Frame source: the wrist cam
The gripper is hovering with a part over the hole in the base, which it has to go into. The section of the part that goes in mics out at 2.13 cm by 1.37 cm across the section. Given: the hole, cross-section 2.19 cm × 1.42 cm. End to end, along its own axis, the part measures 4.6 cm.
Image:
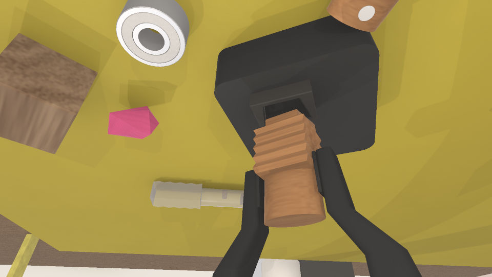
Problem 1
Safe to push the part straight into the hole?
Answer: No. Swing the part's rear end 2.2° right, pivoting on its tip. Twist it 12.2° clockwise, as seen from its rear end. Move the part 1 mm left and 3 mm towards the camera. Then guide it straight in.
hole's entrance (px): (285, 113)
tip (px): (287, 122)
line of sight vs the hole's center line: 48.5°
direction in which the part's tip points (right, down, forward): [0.03, -0.83, 0.56]
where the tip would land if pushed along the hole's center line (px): (286, 117)
